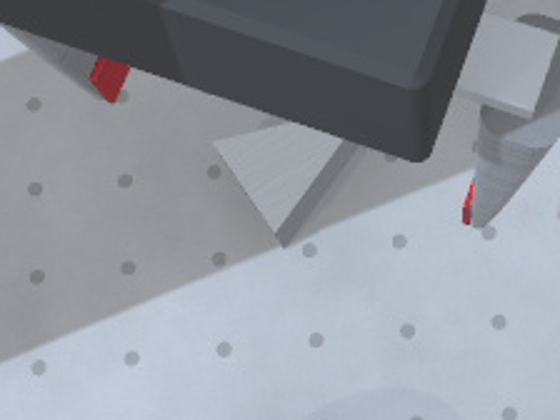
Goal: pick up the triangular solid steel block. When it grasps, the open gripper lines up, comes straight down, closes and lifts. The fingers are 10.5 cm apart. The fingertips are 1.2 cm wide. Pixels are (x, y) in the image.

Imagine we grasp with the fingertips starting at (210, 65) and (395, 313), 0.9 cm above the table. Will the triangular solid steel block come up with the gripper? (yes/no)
yes
